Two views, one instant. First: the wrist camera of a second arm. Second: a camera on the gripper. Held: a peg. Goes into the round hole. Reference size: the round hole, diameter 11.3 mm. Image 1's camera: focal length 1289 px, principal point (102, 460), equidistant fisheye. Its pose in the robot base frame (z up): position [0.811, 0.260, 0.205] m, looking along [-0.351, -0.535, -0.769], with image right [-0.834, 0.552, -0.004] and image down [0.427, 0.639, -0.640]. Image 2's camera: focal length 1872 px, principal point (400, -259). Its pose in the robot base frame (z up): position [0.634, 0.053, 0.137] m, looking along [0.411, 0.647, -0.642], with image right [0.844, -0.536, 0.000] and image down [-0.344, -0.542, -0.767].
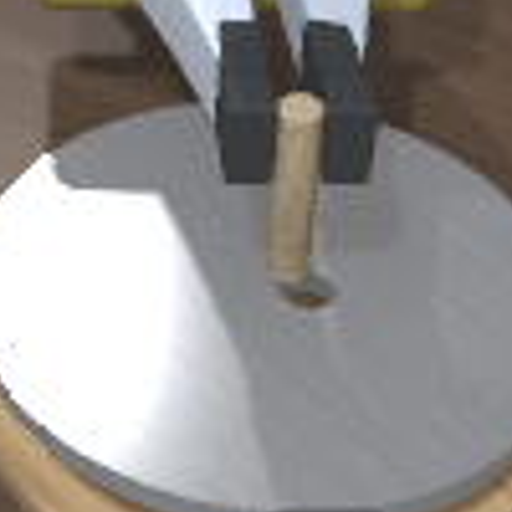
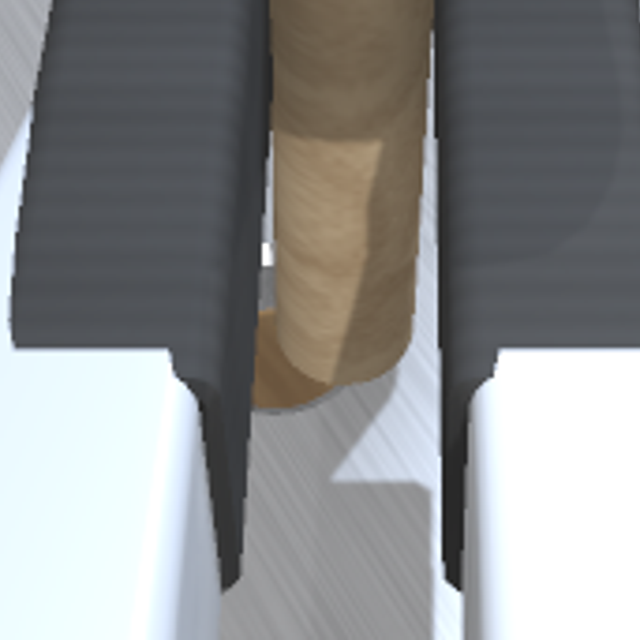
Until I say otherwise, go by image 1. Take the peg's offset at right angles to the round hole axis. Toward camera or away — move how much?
1 mm toward the camera.
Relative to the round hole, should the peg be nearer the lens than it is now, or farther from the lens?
Nearer
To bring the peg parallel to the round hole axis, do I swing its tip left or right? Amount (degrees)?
left, 2 degrees
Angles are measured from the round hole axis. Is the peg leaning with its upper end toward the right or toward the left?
Its upper end is leaning toward the left.
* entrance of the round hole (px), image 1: (308, 286)
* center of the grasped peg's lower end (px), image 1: (286, 272)
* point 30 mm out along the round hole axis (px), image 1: (325, 173)
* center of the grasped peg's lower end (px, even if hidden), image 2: (344, 330)
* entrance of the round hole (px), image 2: (278, 325)
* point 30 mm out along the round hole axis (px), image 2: (256, 33)
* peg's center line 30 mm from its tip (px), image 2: (351, 31)
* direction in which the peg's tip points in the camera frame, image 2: [-0.03, 0.77, 0.64]
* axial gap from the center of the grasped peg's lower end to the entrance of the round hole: 2 mm
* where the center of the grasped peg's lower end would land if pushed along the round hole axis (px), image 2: (345, 350)
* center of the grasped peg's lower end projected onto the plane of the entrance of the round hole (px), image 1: (285, 280)
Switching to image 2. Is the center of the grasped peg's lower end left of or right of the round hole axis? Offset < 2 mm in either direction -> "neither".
right
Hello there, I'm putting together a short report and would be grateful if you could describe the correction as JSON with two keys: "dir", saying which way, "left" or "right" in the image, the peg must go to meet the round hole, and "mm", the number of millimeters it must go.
{"dir": "left", "mm": 4}
